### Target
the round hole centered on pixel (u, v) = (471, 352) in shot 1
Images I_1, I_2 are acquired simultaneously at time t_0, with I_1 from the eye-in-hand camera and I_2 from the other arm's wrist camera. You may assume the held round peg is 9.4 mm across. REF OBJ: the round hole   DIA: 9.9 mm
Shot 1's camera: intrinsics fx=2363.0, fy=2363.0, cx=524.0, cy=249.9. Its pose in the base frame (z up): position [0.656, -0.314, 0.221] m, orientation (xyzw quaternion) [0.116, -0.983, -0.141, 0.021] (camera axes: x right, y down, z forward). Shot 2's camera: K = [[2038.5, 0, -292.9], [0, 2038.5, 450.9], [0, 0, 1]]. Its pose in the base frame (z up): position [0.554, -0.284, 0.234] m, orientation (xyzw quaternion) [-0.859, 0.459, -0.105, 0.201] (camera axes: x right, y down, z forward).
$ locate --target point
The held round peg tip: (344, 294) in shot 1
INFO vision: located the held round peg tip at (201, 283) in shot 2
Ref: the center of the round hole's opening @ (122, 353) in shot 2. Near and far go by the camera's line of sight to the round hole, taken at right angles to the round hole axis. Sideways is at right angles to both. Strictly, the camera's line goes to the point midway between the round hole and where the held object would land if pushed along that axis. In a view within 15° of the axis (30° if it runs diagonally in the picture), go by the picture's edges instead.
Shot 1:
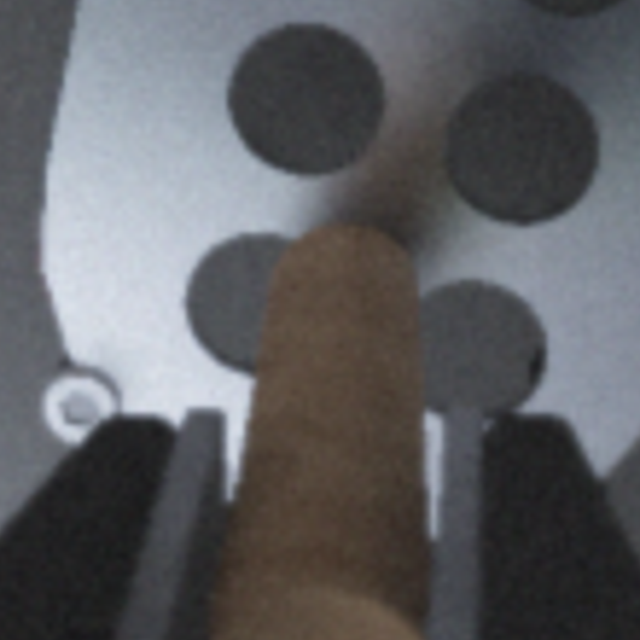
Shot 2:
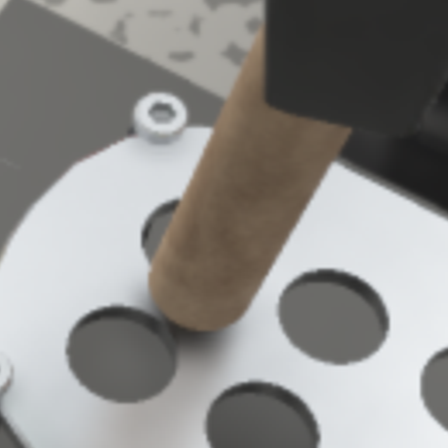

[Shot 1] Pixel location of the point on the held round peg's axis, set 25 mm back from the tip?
(336, 418)

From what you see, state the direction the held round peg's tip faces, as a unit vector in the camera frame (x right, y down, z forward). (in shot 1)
[-0.06, -0.24, 0.97]

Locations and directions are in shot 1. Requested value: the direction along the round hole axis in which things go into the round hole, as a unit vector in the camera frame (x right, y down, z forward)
[-0.01, -0.28, 0.96]

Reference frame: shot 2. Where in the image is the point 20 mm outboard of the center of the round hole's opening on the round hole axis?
(166, 232)

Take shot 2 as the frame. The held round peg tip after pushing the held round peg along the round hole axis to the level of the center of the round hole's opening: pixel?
(195, 296)

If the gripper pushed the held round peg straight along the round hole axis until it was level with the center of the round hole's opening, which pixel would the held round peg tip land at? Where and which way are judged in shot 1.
(346, 284)

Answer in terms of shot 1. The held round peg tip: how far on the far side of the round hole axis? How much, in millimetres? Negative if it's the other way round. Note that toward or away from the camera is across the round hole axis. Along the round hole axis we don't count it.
-4

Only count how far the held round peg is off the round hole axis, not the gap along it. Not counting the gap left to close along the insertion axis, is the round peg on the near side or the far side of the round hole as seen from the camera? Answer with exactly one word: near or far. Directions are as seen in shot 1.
near

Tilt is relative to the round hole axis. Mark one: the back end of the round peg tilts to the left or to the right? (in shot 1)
right

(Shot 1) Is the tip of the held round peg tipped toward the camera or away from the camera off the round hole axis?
away

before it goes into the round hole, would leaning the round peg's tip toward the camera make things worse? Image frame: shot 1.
no
